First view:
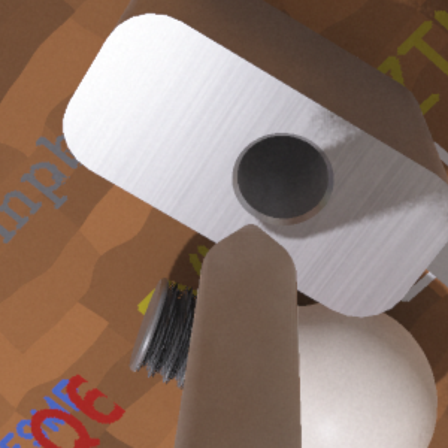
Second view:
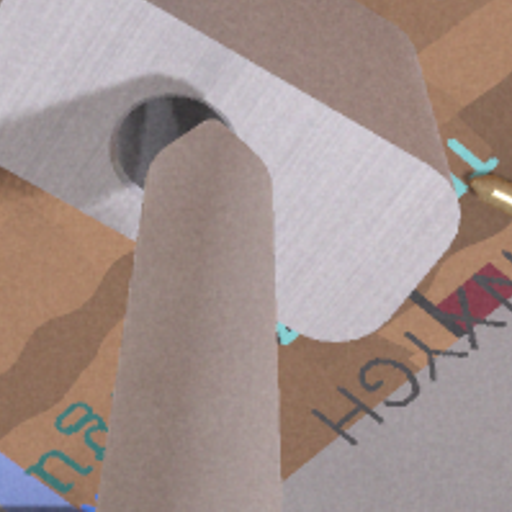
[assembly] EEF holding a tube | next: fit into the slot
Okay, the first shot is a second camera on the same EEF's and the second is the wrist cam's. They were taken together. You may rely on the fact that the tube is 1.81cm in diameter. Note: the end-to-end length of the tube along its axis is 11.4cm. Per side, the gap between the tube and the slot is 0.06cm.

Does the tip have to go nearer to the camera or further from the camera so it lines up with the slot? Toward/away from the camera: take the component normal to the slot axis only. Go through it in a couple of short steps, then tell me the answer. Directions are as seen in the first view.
The first view: tip at (251, 233), slot at (282, 179)
The second view: tip at (212, 132), slot at (174, 151)
Let g be the gap along the axis, d the offset away from the first view's camera, and s the offset to the right in the first view
s ≈ -6.2 mm
In the first view it looks 11.0 mm out along the axis: 0.43 g + 0.9 d + 0.03 s = 11.0
In the second view it looks -3.6 mm out along the axis: 0.51 g - 0.86 d + 0.08 s = -3.6
Solving: g = 8.2 mm, d = 8.5 mm
So: Nearer
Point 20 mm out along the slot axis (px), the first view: (282, 225)
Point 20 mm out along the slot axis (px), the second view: (166, 221)
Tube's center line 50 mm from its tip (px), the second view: (199, 348)
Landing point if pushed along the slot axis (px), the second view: (213, 106)
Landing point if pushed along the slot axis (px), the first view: (252, 215)
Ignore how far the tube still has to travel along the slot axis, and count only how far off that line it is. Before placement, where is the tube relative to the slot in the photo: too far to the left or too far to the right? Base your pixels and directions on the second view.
It's too far to the right.
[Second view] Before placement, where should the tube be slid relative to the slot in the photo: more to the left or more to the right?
It should be slid more to the left.
